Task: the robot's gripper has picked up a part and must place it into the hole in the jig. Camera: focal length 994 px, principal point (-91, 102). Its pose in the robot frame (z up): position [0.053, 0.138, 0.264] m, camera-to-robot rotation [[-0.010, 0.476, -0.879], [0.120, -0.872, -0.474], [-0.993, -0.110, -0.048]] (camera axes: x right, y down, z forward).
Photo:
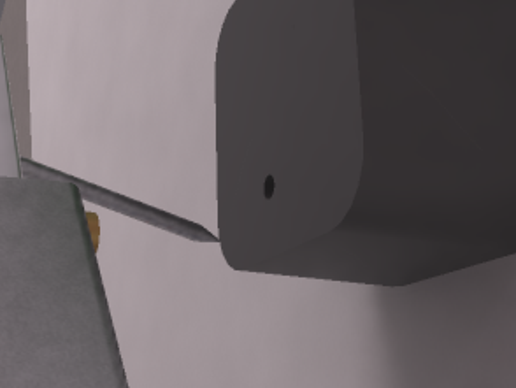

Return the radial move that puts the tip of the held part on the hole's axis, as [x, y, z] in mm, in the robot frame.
[-10.4, 4.8, 0.0]
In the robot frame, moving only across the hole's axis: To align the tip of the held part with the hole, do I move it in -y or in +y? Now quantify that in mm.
+y, 4.8 mm
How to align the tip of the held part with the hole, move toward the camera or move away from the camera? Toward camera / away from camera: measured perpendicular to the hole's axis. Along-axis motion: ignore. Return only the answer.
away
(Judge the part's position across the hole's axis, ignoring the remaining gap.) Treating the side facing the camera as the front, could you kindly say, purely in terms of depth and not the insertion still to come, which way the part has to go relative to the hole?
Toward the back
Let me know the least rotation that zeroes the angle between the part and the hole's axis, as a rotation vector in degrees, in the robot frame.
[19, -5, 0]
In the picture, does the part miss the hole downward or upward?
It misses downward in the picture.
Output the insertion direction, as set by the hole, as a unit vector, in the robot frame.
[0.00, 0.00, -1.00]
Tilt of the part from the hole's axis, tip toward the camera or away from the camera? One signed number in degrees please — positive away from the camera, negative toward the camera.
+14
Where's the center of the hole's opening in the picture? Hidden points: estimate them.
(268, 187)
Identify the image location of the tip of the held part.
(219, 241)
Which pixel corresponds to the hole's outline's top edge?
(269, 174)
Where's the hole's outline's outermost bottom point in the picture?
(267, 199)
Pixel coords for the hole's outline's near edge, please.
(274, 187)
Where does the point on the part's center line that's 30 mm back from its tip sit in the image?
(58, 180)
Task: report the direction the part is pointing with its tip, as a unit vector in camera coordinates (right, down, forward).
[0.90, 0.35, 0.27]
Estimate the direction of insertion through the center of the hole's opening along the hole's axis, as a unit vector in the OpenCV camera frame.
[0.99, 0.11, 0.05]
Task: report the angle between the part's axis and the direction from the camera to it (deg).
56°
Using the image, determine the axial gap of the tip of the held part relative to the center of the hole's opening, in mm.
9.9 mm
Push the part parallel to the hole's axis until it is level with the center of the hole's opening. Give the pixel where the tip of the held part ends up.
(280, 247)
